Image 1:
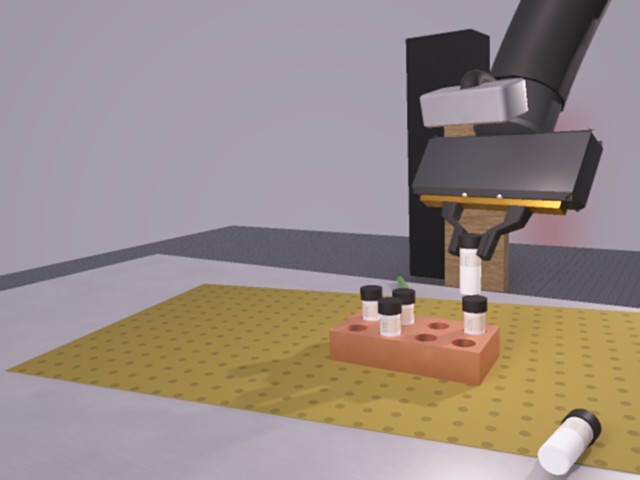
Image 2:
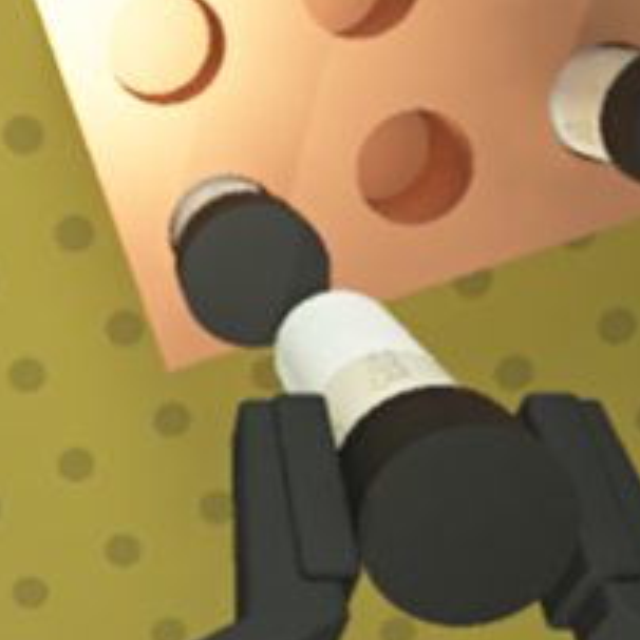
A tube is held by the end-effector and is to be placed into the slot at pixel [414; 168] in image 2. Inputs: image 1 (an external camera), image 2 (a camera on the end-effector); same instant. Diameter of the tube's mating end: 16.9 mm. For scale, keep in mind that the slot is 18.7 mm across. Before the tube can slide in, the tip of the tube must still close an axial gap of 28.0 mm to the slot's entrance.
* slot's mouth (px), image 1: (438, 326)
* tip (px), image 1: (470, 293)
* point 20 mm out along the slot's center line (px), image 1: (437, 303)
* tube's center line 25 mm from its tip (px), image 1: (470, 264)
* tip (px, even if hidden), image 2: (335, 349)
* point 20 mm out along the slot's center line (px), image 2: (460, 191)
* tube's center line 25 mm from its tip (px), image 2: (388, 420)
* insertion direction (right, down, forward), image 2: [0.01, -0.22, 0.97]
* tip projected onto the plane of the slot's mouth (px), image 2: (293, 292)
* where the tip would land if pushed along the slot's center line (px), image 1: (470, 324)
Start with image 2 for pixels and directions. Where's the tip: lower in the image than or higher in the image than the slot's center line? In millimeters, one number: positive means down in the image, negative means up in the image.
21
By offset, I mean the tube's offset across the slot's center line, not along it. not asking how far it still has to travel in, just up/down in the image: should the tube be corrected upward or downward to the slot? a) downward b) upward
b
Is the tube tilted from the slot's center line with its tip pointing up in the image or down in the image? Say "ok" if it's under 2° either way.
ok
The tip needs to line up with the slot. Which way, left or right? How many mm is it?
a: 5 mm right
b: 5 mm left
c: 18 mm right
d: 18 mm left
c
